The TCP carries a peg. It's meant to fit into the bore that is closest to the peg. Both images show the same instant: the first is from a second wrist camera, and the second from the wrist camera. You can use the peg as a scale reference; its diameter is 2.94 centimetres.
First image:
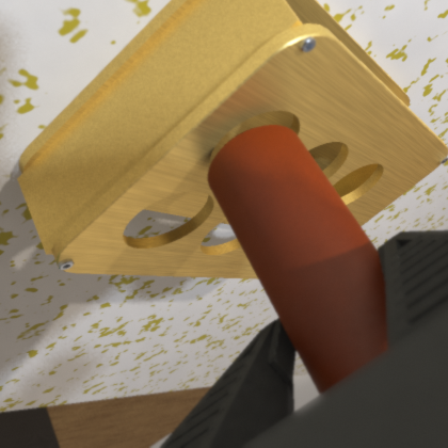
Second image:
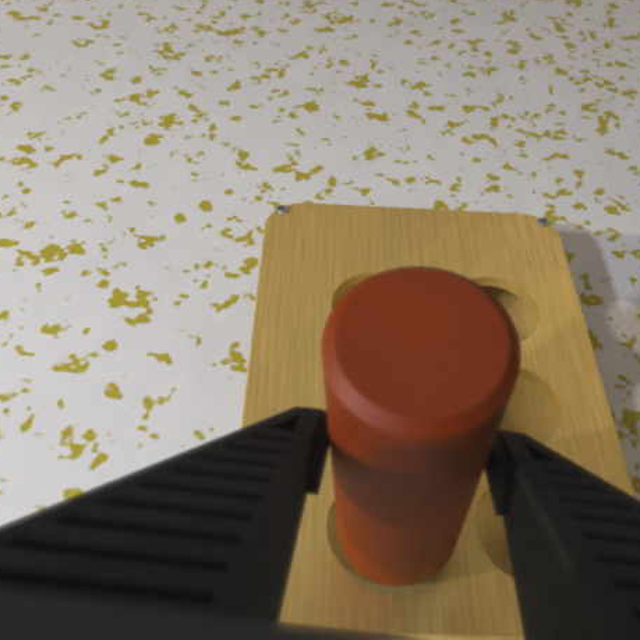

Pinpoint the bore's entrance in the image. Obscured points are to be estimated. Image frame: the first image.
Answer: (256, 145)
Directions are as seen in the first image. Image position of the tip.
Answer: (252, 159)
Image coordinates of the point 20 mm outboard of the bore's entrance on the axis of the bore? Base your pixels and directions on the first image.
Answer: (288, 198)
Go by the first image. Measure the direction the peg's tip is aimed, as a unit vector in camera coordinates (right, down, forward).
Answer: [-0.48, -0.70, 0.52]
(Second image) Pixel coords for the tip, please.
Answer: (397, 525)
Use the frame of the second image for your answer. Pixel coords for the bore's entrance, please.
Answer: (386, 526)
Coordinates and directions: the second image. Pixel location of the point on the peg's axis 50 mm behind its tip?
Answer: (408, 442)
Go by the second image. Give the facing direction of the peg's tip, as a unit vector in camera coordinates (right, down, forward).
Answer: [-0.03, 0.56, 0.83]
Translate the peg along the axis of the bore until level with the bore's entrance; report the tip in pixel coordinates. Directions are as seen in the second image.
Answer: (396, 532)
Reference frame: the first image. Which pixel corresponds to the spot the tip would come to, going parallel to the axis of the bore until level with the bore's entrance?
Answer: (247, 149)
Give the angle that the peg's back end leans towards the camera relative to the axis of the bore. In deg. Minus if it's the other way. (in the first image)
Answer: 10
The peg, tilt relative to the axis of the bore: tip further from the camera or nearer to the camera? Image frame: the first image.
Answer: Further
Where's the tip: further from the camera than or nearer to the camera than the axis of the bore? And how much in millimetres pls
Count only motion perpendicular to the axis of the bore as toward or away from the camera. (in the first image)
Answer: Nearer, 0.7 mm
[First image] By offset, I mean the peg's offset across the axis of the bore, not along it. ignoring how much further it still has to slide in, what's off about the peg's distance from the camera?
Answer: it's too close
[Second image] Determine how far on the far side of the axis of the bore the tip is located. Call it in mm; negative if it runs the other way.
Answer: -1.0
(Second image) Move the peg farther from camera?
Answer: Yes
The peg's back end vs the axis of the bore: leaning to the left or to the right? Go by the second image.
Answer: Left
